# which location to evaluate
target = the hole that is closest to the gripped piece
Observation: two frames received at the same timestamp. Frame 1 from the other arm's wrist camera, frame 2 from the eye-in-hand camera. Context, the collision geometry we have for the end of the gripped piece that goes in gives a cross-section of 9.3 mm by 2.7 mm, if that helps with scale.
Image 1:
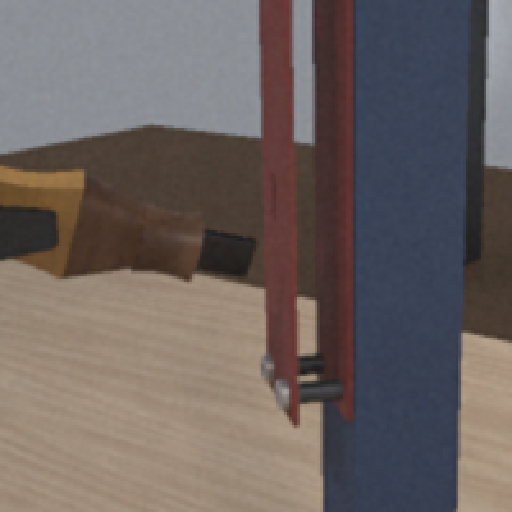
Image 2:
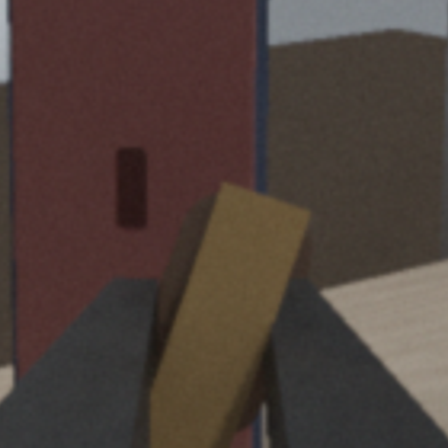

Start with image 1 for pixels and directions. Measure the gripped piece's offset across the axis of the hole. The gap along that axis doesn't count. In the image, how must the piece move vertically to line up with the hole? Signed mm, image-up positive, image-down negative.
+13 mm

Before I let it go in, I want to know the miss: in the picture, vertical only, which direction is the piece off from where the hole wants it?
Down

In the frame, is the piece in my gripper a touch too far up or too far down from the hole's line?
down

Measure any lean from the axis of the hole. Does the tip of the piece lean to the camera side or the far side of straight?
It leans to the far side, by 3°.

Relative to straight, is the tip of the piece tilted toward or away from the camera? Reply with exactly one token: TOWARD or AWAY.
AWAY

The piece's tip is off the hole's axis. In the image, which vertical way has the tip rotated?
Down

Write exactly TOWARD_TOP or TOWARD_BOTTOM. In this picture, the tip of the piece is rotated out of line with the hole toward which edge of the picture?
TOWARD_BOTTOM

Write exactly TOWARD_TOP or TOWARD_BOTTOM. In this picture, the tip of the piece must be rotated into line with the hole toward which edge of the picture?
TOWARD_TOP

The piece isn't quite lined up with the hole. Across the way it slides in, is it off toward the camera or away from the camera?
toward

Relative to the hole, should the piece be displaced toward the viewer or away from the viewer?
Away from the viewer
